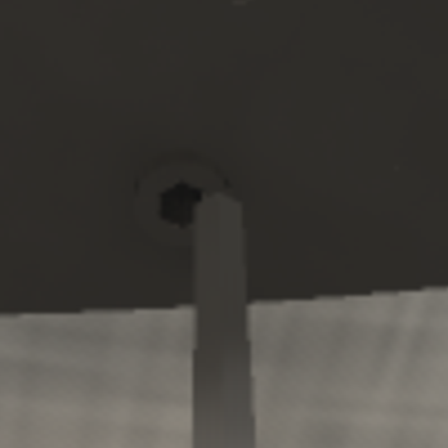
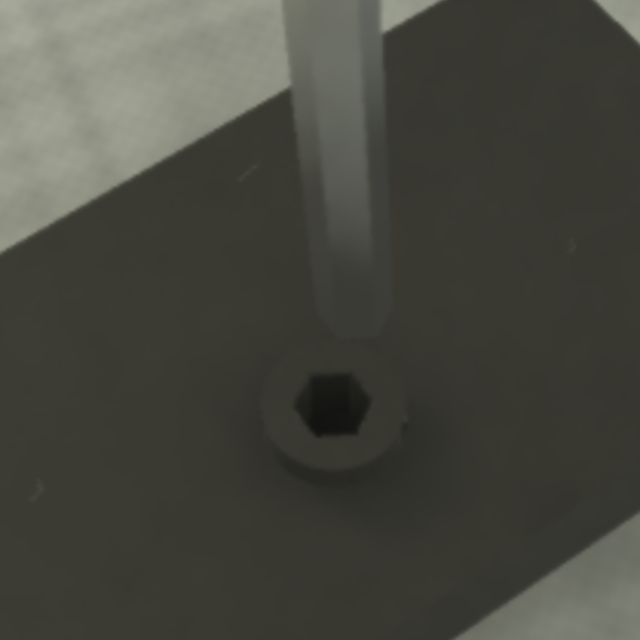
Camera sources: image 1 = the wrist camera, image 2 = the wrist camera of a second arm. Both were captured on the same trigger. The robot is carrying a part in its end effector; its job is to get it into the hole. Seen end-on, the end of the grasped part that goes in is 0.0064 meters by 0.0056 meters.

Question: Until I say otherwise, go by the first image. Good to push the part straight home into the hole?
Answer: Not yet. Swing the part's back end 2 deg to the right, pivoting on its tip. Move the part 4 mm to the left and 3 mm further from the camera. Then push it straight in.
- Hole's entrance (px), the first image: (182, 205)
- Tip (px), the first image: (218, 213)
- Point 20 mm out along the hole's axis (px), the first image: (187, 293)
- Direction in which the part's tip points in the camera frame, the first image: [0.00, -0.32, 0.95]
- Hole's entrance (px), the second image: (333, 403)
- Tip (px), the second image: (355, 312)
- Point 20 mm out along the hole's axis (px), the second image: (332, 285)
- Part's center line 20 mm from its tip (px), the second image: (344, 179)
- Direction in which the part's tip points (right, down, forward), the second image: [0.10, 0.51, 0.85]
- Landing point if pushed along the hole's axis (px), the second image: (354, 354)
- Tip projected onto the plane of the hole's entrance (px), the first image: (215, 184)
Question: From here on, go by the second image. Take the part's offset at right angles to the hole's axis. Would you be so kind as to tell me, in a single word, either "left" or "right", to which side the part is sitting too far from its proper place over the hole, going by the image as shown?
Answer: right
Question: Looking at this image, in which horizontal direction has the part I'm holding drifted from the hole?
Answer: To the right.
